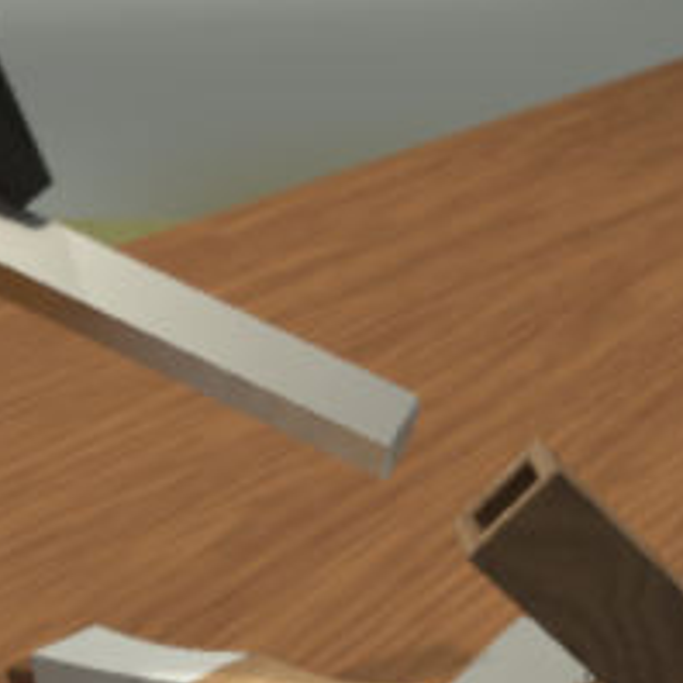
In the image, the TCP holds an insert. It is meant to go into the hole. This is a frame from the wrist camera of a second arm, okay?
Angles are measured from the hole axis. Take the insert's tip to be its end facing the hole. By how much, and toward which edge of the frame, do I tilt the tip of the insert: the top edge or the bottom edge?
18° toward the bottom edge
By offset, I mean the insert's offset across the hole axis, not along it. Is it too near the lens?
No
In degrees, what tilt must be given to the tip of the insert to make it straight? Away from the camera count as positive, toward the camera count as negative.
+22°
